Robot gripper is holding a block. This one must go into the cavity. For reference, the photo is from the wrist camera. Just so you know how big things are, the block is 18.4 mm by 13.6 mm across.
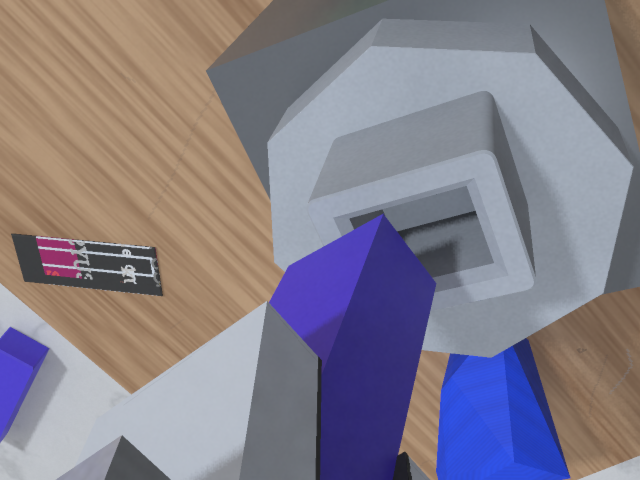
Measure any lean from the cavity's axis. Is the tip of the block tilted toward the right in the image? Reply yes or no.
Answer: yes

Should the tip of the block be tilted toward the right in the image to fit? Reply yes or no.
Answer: no

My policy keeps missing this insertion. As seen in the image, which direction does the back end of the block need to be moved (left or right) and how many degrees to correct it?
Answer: Right, 4.2 degrees

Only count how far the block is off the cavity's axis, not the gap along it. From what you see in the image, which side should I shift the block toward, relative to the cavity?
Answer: The right

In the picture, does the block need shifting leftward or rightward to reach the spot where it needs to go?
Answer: It needs shifting rightward.

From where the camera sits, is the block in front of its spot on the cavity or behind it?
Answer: behind

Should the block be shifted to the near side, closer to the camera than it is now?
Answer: Yes

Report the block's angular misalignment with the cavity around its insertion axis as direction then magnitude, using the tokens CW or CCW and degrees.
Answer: CCW 15.3

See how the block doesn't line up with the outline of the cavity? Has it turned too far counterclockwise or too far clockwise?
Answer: counterclockwise
